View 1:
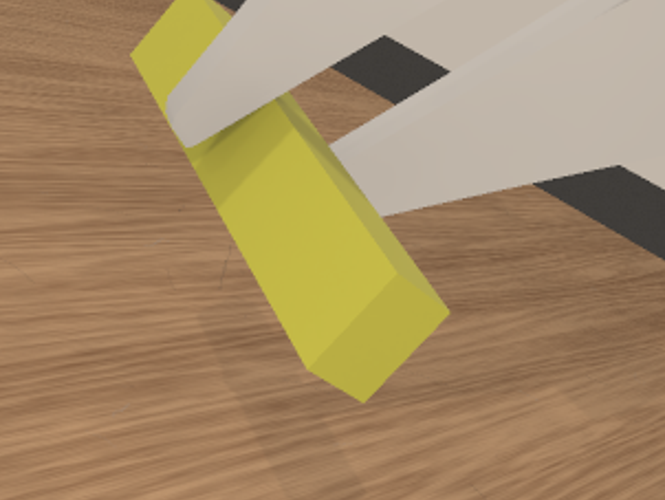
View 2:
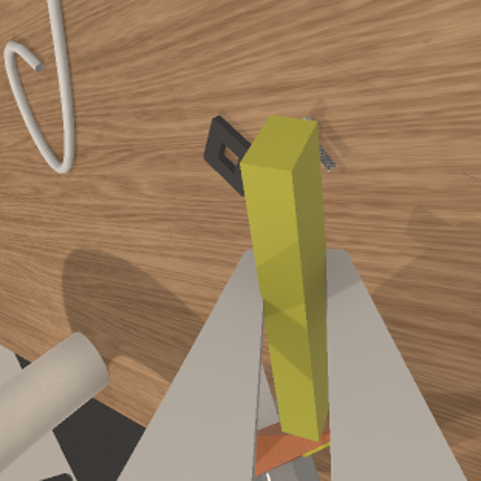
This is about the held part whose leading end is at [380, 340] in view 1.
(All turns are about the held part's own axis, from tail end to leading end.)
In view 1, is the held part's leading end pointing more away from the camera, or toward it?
Toward

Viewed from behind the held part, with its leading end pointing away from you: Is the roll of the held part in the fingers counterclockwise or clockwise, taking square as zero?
Clockwise

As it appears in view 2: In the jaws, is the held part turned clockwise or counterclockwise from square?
Clockwise

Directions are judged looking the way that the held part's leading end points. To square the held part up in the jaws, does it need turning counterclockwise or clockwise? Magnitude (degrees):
Counterclockwise, 18.2°
